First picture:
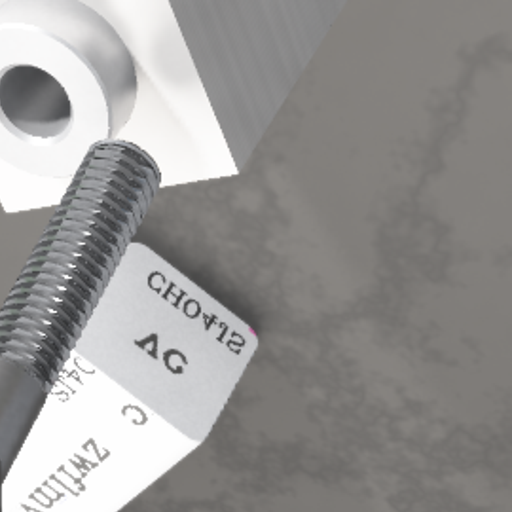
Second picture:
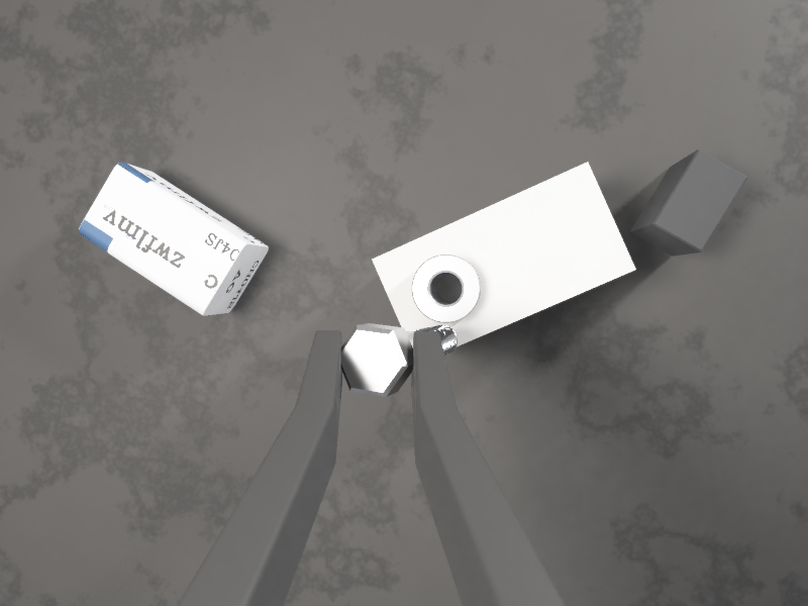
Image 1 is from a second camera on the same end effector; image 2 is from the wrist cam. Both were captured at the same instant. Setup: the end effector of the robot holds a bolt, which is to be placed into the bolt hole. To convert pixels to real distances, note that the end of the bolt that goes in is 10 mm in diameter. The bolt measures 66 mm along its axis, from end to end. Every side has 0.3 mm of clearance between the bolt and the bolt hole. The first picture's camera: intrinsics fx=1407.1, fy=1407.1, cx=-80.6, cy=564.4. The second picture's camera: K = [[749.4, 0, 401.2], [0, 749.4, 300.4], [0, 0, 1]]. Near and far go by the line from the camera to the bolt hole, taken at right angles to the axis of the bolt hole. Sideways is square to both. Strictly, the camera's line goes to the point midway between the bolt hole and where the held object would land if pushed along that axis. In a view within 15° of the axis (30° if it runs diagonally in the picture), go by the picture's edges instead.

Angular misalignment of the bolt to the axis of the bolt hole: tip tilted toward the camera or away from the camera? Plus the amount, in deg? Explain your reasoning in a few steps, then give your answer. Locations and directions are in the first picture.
If it were straight, the bolt would be seen about 43° from end-on
It's seen about 53° from end-on
Its tail end leans 53 - 43 = 10° away from the camera, so its tip points toward the camera
So: Toward, 10 degrees

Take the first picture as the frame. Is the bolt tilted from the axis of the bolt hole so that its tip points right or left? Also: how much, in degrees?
Left, 6 degrees

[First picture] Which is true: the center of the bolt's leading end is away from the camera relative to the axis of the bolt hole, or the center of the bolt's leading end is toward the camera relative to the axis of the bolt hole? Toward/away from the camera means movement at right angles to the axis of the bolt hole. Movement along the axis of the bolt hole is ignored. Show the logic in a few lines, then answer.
Tip at (125, 166), bolt hole at (31, 105)
Gap along the axis ≈ 7.1 mm
Pushed straight in, it lands at (148, 132)
Its miss has a component of 51.3 px toward the camera
Scale that way ≈ 6.18 px/mm
Offset = 51.3 / 6.18 = 8.3 mm
So: Toward
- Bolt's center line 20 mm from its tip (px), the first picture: (57, 292)
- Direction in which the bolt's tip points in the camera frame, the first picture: [0.45, -0.83, 0.33]
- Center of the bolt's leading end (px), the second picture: (443, 340)
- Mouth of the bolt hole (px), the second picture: (445, 288)
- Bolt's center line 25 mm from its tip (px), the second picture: (420, 346)
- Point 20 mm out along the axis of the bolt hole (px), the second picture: (442, 289)
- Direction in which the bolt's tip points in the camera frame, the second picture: [0.31, -0.02, 0.95]
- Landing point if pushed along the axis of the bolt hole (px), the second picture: (444, 338)
